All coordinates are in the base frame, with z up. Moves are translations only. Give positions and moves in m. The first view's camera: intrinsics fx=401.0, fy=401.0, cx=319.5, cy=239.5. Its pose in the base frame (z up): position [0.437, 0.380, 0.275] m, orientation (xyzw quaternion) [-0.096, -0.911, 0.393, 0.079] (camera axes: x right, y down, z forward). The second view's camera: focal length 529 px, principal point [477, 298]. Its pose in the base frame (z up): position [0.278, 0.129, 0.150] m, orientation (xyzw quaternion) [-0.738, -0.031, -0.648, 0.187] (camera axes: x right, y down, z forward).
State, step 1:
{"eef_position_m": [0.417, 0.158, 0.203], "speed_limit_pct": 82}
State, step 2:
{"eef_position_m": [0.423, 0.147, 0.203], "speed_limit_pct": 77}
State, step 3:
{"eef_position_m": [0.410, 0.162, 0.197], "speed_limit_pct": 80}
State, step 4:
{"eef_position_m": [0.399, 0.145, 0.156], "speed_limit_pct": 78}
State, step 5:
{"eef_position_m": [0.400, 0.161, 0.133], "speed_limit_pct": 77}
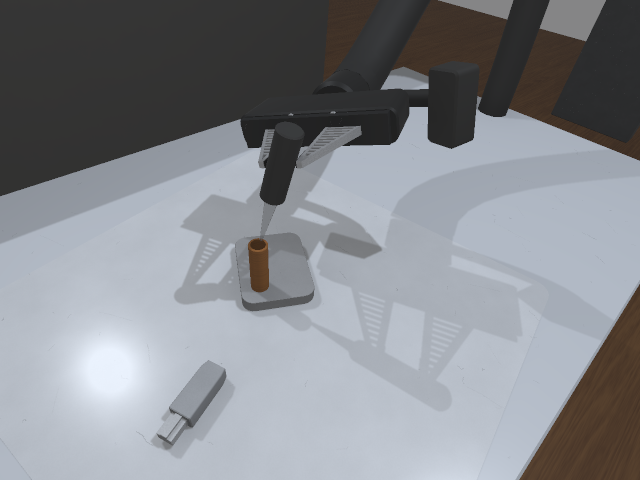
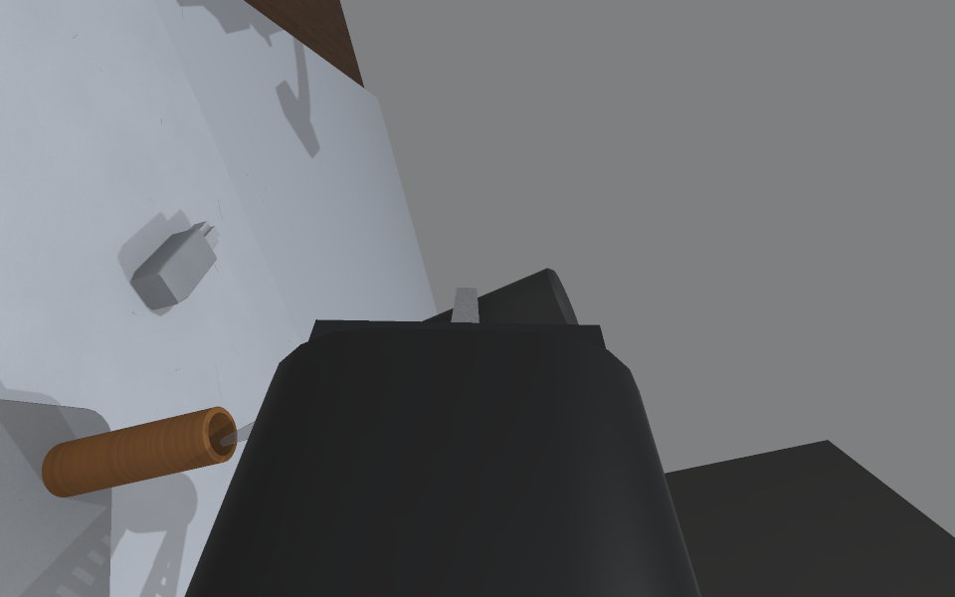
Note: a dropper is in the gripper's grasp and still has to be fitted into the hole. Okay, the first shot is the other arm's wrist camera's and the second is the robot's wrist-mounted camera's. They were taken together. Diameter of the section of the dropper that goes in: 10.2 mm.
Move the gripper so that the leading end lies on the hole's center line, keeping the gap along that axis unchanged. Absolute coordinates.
[0.403, 0.164, 0.133]

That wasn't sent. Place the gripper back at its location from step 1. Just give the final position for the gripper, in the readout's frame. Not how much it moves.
[0.417, 0.158, 0.203]

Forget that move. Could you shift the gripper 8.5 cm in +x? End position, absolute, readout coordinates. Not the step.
[0.485, 0.161, 0.133]
